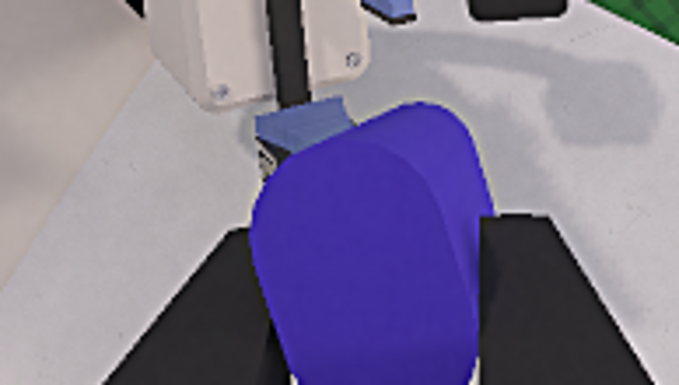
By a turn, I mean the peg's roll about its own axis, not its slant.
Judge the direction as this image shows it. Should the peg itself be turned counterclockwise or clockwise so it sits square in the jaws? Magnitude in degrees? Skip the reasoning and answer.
14 degrees clockwise
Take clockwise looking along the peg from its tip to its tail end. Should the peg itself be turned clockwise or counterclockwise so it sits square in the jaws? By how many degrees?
14 degrees counterclockwise
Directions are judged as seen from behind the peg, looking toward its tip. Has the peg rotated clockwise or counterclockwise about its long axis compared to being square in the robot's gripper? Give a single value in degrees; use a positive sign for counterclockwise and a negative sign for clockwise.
14
